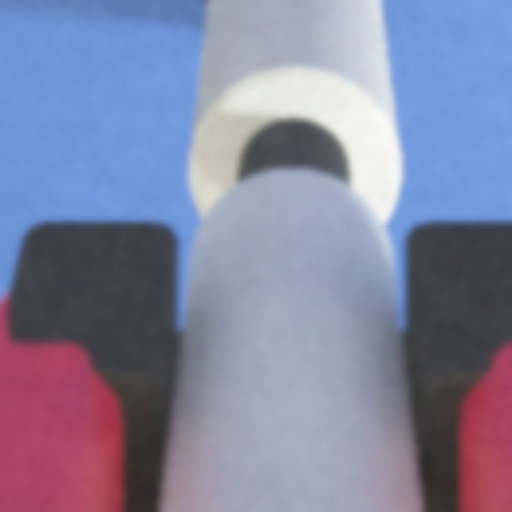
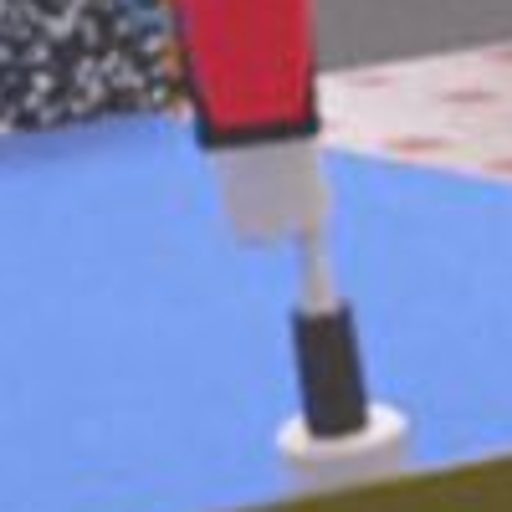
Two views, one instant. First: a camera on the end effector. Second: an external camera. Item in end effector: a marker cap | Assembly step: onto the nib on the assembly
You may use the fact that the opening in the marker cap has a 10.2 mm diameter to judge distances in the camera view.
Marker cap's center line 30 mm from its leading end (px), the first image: (291, 457)
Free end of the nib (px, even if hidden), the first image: (294, 310)
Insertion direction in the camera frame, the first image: [0.00, -0.14, 0.99]
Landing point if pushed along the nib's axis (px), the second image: (280, 231)
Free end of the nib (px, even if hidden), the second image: (307, 226)
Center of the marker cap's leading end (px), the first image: (291, 266)
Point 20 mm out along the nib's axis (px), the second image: (283, 71)
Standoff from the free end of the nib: 0.8 mm
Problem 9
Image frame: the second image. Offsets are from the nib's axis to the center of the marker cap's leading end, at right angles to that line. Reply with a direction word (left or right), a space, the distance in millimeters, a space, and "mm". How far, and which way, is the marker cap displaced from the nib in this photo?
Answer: left 3.4 mm
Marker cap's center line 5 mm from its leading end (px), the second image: (272, 187)
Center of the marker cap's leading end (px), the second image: (279, 225)
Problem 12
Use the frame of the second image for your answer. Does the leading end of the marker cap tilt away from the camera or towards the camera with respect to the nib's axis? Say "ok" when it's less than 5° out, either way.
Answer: ok
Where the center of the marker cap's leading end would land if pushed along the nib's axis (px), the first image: (291, 261)
